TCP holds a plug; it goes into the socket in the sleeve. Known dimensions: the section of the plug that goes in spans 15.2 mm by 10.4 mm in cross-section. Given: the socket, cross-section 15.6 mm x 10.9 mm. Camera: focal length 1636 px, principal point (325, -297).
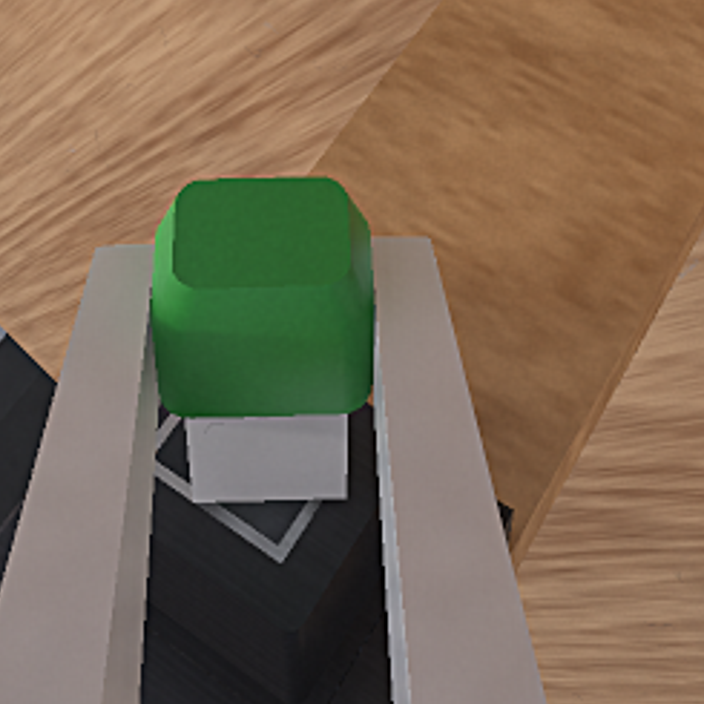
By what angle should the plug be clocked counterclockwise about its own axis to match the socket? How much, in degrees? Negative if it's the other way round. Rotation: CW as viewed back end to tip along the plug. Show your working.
Across its tip, its midline runs from (194, 454) to (344, 449)
Matched to the socket, that would run from (209, 413) to (332, 492)
So it's rolled about 35° counterclockwise
Final answer: -35
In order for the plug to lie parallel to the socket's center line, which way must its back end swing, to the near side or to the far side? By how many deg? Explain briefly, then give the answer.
Tip at (269, 451)
30 mm back along its center line: (262, 269)
If it were straight, that would be at (259, 295)
The difference has a component of 26.3 px to the far side
At about 10.18 px/mm, that's 26.3 / 10.18 = 2.6 mm
Its back end leans asin(2.6 / 30) = 5° that way, so its tip points to the near side
Final answer: Near side, 5°
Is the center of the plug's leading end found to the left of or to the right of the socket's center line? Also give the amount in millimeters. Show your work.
Tip at (269, 451), socket at (245, 455)
Gap along the axis ≈ 0.6 mm
Pushed straight in, it lands at (269, 454)
Its miss has a component of 24.4 px right
Scale that way ≈ 9.9 px/mm
Offset = 24.4 / 9.9 = 2.5 mm
Final answer: Right, 2.5 mm
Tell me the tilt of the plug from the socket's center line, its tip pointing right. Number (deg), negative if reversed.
-1
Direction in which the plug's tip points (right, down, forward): [0.00, 0.82, 0.58]
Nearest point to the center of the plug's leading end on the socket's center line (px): (245, 452)
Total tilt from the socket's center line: 5°
